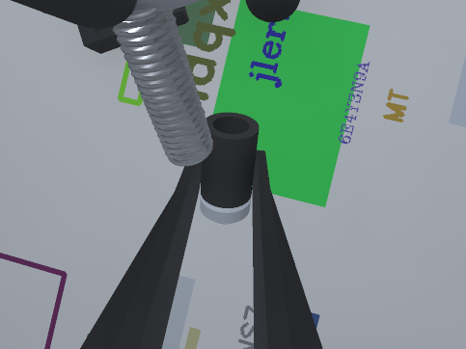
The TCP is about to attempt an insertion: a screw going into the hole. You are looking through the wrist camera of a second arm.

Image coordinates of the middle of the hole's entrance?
(231, 124)

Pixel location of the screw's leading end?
(190, 149)

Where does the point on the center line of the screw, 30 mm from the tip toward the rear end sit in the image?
(141, 14)

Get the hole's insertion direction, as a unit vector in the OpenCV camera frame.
[-0.09, 0.86, 0.50]

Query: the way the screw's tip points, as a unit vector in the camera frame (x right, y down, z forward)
[0.15, 0.71, 0.68]

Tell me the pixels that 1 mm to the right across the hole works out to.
3.6

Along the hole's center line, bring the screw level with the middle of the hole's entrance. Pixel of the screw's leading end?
(189, 186)

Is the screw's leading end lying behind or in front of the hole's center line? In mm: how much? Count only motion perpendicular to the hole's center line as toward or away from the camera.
In front, 29 mm

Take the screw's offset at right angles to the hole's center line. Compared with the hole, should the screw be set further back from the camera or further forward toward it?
Further back

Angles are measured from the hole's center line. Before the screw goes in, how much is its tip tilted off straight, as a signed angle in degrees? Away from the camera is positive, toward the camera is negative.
+13.1°

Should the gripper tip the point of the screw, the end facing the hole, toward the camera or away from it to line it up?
Toward the camera
